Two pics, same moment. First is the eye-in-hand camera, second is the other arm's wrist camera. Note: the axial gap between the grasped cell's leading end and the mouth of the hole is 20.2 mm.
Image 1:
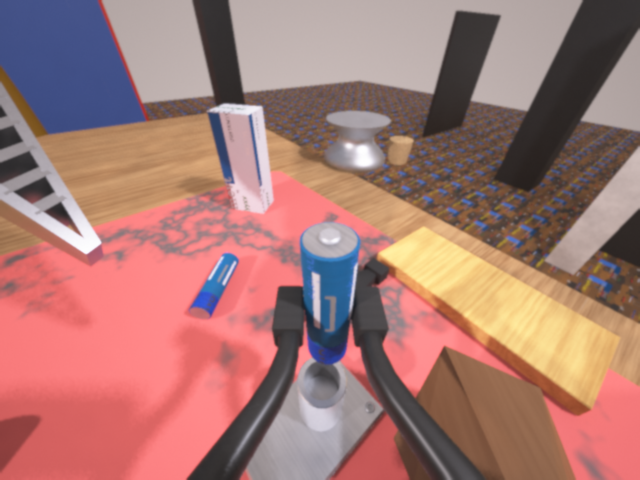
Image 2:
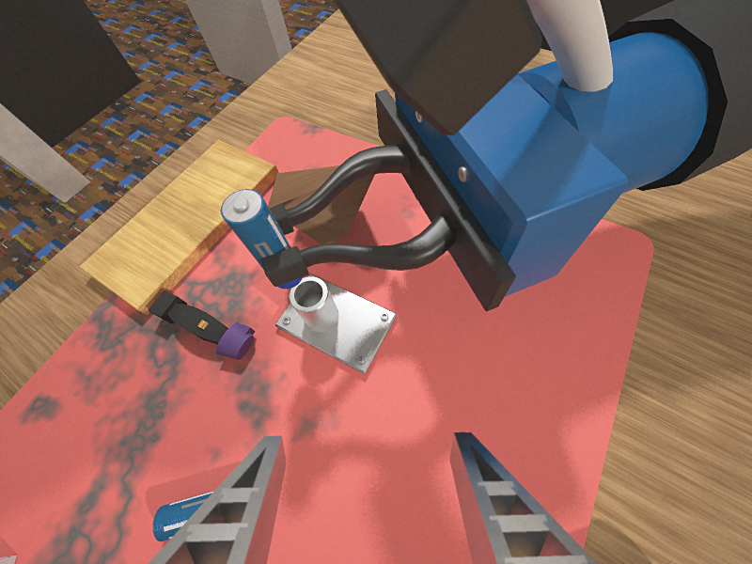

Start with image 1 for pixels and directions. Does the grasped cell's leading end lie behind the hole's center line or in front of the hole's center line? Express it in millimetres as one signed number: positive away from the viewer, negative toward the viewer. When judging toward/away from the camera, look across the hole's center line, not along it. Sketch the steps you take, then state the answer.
Image 1: lower end at [327, 345], hole at [322, 379]
Image 2: lower end at [288, 275], hole at [308, 293]
Let g be the gap along the axis, d the offset away from image 1's camera, and s the offset to the right in image 1
s ≈ 1.3 mm
In image 1 it looks 10.9 mm out along the axis: 0.36 g + 0.93 d - 0.01 s = 10.9
In image 2 it looks 11.9 mm out along the axis: 0.49 g + 0.24 d + 0.84 s = 11.9
Solving: g = 20.1 mm, d = 3.9 mm
Answer: 3.9

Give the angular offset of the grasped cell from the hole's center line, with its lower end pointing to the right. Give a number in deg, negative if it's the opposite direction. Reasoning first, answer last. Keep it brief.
Lower end at [327, 345]
50 mm back along its center line: [329, 238]
If it were straight, that would be at [334, 238]
The difference has a component of 4.8 px to the left
At about 4.28 px/mm, that's 4.8 / 4.28 = 1.1 mm
Its top leans asin(1.1 / 50) = 1° that way, so its lower end points to the right
Answer: 1
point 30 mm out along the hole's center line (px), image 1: [323, 341]
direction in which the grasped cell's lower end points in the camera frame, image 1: [0.01, 0.77, 0.64]
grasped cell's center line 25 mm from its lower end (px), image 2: [269, 246]
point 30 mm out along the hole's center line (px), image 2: [290, 264]
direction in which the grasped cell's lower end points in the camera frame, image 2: [0.07, 0.43, 0.90]
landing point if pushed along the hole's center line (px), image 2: [300, 293]
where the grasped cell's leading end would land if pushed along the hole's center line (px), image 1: [325, 369]
